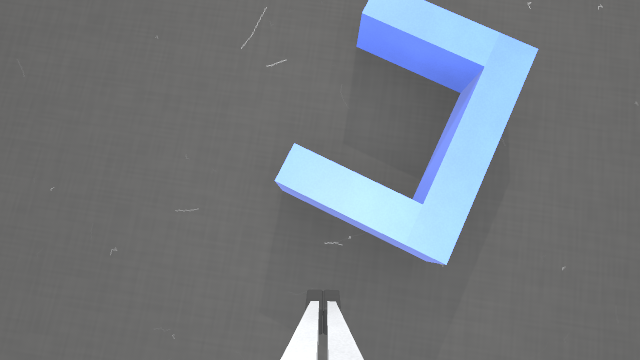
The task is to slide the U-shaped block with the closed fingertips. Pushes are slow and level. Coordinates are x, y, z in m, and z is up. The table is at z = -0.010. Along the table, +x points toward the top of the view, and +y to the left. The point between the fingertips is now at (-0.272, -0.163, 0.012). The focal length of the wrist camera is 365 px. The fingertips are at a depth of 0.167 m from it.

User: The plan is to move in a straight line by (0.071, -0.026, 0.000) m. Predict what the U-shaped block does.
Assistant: It slides, and turns clockwise by about 10° (seen from above).
